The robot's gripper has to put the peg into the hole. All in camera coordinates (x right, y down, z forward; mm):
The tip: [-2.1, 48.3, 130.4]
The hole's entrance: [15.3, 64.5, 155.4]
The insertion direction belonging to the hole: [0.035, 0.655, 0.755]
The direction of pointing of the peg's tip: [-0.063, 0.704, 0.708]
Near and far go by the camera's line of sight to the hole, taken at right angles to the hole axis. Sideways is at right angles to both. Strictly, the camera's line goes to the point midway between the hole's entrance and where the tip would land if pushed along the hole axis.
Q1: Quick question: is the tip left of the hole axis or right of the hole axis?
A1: left
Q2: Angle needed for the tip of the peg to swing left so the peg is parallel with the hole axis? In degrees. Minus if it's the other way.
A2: -5
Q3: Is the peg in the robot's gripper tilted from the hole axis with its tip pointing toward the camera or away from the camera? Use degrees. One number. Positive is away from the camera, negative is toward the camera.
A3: -4
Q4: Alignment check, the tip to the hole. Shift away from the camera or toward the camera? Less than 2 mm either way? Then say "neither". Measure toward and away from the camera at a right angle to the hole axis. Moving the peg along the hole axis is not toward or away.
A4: away
